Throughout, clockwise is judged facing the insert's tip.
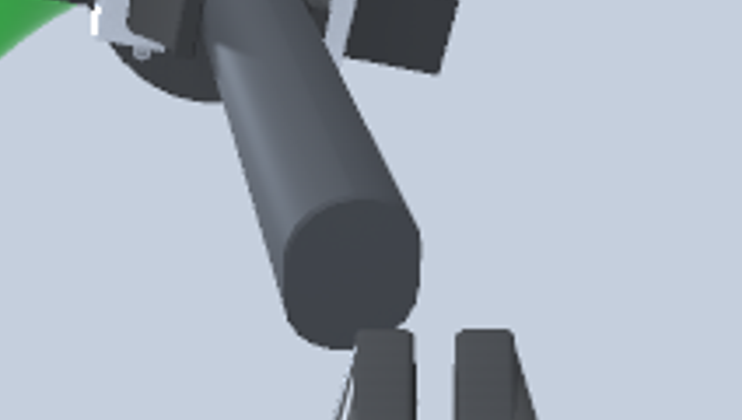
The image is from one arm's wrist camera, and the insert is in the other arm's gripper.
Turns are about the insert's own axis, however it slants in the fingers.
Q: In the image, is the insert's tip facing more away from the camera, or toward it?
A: Toward

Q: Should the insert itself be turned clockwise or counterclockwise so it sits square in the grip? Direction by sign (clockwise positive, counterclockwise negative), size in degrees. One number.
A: +15
